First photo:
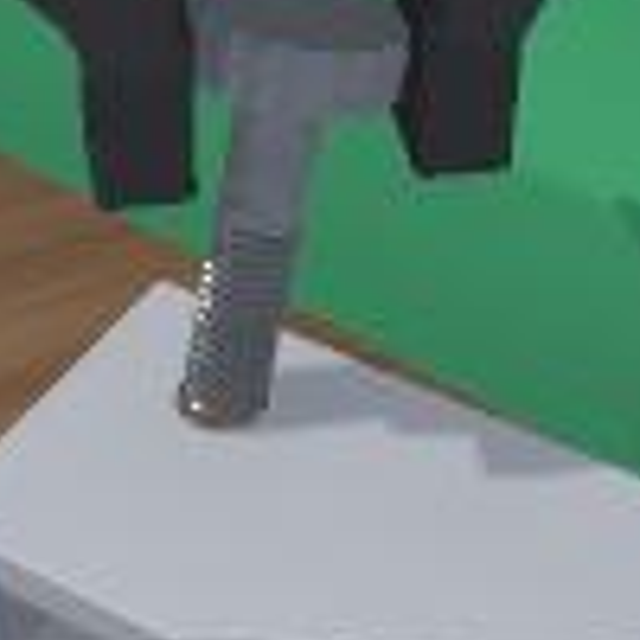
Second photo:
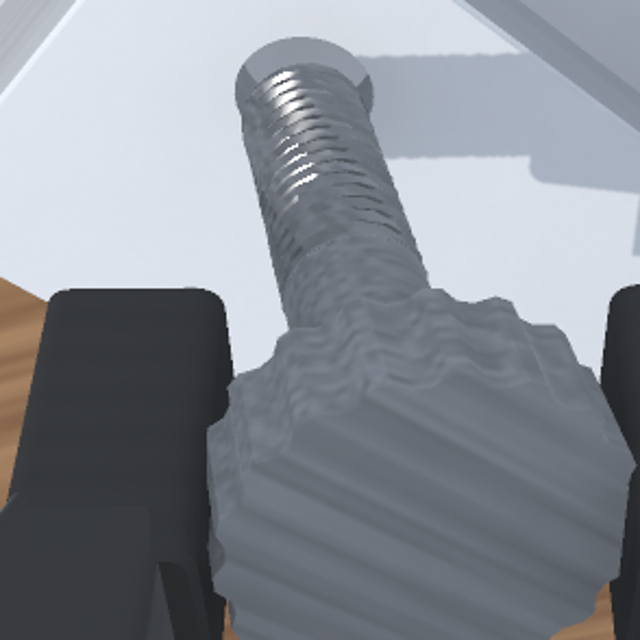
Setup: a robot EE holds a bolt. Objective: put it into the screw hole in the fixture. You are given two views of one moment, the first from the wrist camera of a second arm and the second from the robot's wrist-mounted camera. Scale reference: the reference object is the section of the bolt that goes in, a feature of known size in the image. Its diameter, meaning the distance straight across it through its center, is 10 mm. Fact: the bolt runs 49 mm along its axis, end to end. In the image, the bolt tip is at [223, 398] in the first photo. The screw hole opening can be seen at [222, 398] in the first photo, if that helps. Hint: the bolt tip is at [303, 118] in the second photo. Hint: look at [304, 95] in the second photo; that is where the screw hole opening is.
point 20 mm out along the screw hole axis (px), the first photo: [221, 265]
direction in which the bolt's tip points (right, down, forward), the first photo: [-0.14, 0.86, 0.49]
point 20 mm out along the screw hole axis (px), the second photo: [292, 272]
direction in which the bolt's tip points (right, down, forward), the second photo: [-0.17, -0.64, 0.75]
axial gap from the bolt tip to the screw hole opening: 1 mm
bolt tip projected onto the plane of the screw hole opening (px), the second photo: [304, 108]
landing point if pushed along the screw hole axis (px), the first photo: [223, 405]

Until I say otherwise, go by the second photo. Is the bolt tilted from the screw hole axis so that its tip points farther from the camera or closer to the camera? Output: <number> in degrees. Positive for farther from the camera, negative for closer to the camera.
+10

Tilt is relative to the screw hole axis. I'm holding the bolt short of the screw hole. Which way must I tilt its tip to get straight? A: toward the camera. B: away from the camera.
A

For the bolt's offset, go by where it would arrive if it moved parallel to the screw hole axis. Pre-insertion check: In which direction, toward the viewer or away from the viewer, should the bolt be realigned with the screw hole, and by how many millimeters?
Toward the viewer, 1 mm

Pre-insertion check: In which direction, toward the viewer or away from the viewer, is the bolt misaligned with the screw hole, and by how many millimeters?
Away from the viewer, 1 mm

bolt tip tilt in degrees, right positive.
-10

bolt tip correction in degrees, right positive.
10
